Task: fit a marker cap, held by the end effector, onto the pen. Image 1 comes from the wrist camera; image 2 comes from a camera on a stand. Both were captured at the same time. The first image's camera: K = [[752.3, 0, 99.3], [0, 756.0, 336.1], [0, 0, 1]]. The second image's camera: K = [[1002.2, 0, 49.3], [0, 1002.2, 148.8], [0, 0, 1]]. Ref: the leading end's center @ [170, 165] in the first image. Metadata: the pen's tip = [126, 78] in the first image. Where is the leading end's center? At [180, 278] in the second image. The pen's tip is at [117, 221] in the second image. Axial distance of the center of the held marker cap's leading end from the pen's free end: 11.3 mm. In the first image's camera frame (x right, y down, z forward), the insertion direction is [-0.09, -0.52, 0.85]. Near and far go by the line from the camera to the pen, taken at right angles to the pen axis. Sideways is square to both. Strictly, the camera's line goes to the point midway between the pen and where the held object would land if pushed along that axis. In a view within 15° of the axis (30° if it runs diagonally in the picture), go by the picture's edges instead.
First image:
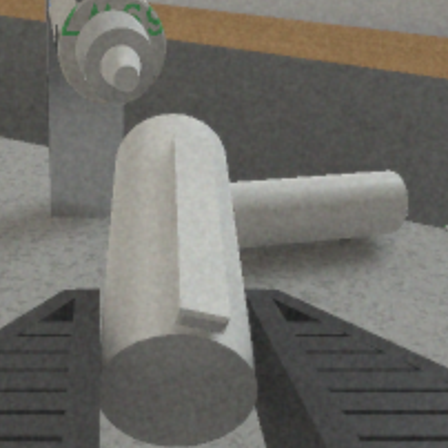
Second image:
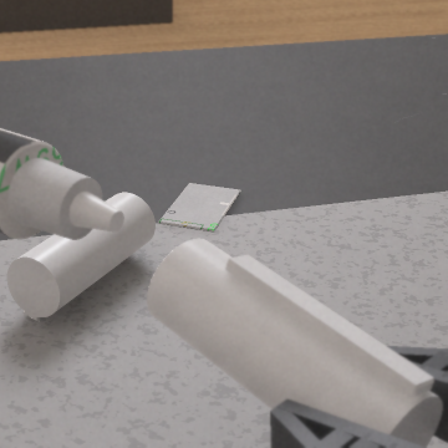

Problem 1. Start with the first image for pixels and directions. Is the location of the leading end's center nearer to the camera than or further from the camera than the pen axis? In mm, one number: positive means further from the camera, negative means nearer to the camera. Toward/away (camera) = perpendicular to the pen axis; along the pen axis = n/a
14
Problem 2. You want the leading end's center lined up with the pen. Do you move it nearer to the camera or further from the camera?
Nearer
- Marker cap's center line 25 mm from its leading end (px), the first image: [172, 247]
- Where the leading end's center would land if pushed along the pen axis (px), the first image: [160, 145]
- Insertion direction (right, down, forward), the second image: [-0.72, -0.23, 0.66]
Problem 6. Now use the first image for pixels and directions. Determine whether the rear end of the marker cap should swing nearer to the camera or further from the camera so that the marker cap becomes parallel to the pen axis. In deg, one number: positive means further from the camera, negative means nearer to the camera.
-5
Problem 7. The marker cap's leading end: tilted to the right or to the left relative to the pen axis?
Right
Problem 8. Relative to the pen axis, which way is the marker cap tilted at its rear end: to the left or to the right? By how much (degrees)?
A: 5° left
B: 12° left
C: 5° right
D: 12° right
B
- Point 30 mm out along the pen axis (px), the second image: [239, 265]
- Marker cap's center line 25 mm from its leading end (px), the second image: [271, 345]
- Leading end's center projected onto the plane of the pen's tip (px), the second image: [138, 262]
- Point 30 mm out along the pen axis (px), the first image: [151, 127]
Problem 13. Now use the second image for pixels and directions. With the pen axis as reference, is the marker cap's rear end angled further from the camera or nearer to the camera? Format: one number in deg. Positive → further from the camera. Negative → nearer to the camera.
-1
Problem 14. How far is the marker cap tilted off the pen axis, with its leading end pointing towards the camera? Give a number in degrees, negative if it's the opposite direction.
-1
